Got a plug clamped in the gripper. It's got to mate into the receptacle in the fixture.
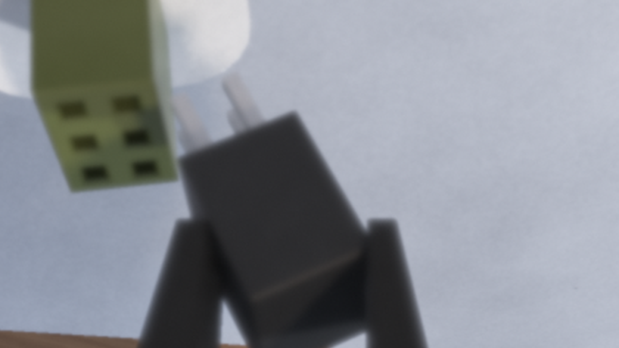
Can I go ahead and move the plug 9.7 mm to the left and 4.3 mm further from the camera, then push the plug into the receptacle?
No. Tilt the plug's rear end 19.4 degrees to the left, pivoting on its tip. Then make that move, and push it straight in.
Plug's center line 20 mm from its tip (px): (301,291)
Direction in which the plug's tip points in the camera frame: [-0.45, -0.82, 0.36]
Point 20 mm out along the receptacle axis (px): (117,323)
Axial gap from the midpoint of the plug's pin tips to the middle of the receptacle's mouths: 1.4 mm
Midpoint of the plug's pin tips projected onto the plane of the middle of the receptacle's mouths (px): (209,111)
